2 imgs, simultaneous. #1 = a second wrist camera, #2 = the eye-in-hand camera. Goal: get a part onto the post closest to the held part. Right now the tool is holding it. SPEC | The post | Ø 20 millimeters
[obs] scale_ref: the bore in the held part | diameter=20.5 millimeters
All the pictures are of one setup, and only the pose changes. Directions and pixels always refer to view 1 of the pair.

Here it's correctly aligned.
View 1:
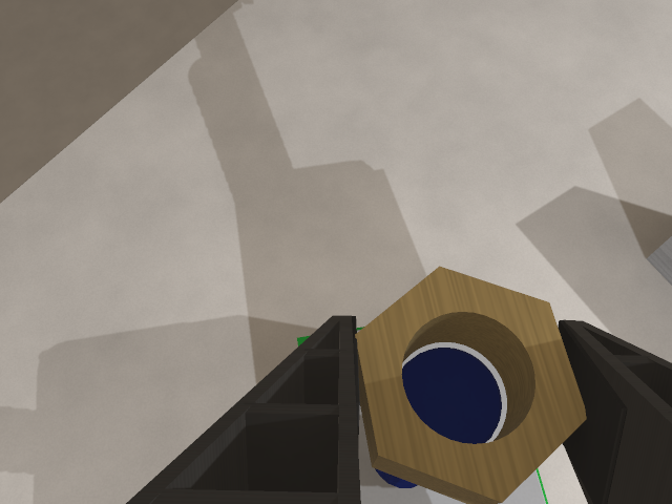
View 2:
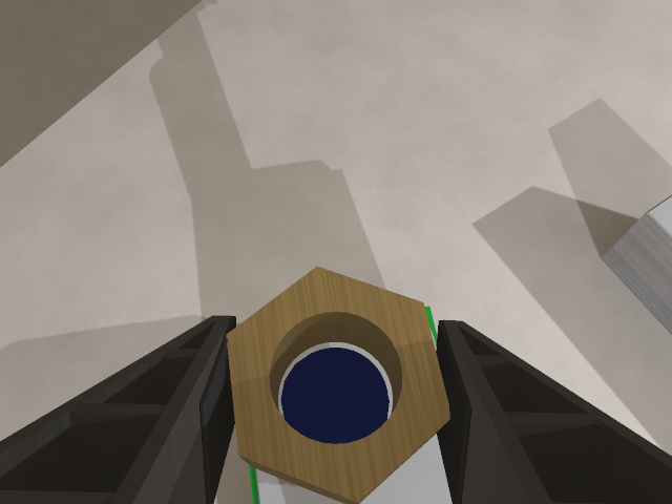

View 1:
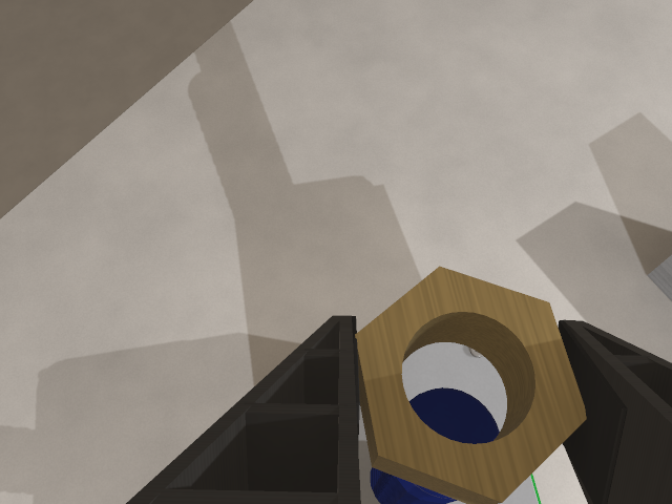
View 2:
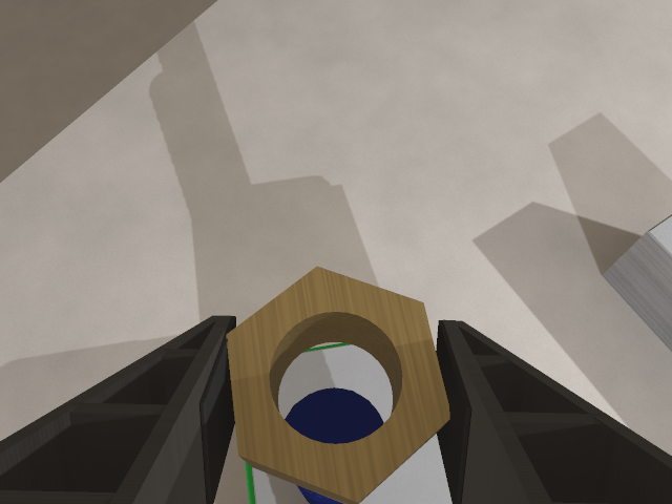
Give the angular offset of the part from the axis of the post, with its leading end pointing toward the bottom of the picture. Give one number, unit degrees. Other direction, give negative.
0

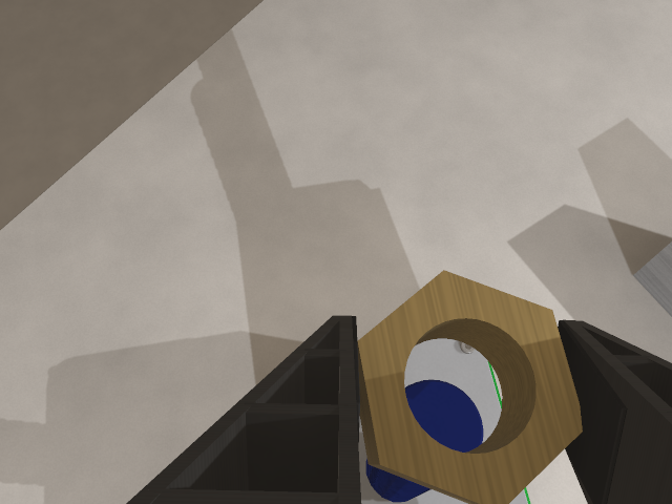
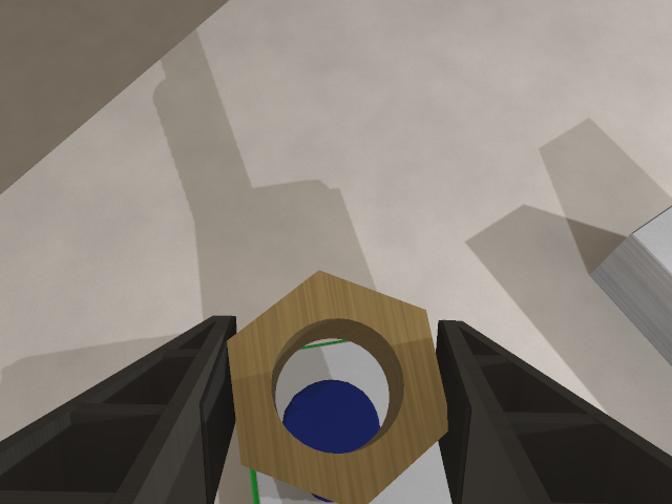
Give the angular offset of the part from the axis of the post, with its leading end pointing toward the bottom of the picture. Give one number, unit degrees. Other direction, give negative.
-6

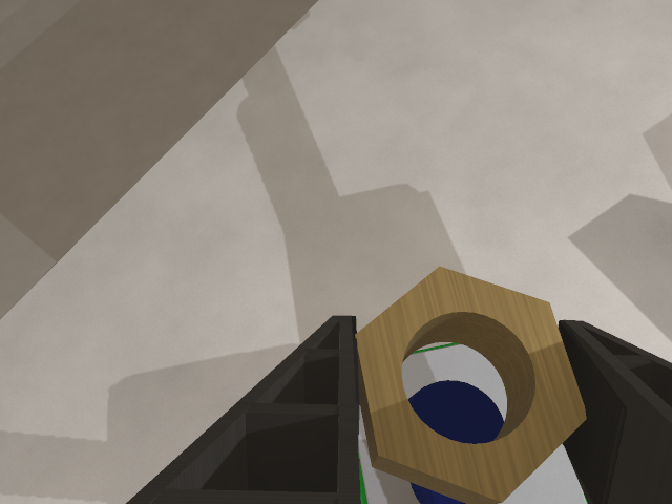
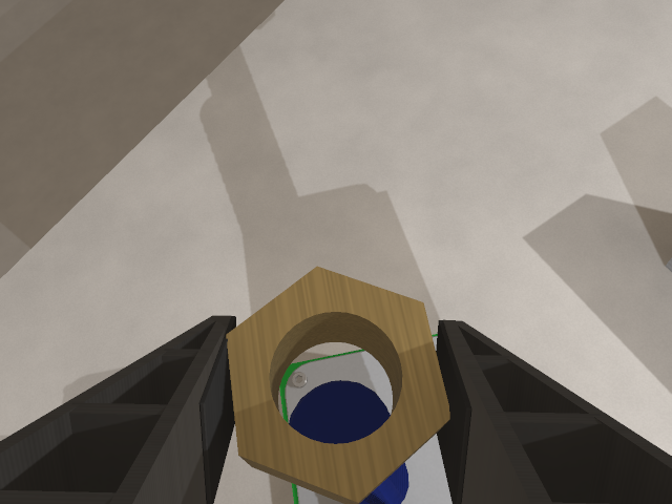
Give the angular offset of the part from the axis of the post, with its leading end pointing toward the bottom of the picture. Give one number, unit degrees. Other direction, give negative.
-2
